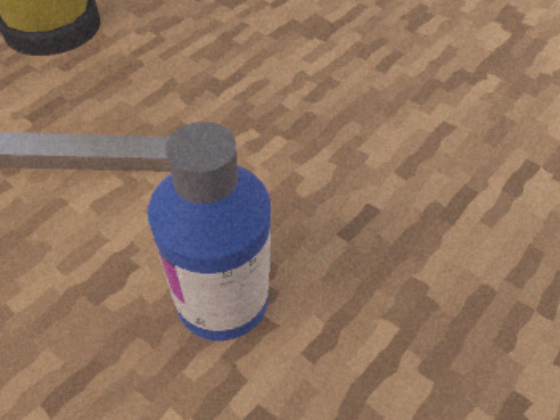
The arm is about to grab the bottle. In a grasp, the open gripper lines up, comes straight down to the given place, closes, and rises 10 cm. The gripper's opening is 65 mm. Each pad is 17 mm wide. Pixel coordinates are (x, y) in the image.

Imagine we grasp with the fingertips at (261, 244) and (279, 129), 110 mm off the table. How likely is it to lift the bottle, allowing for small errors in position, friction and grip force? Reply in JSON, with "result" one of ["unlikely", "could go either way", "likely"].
{"result": "unlikely"}
